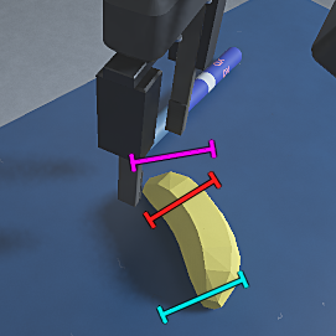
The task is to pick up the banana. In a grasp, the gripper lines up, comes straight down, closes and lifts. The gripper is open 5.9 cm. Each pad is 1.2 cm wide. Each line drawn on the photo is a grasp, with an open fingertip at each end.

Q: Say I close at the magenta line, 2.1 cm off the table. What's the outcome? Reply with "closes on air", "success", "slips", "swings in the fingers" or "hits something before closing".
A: closes on air
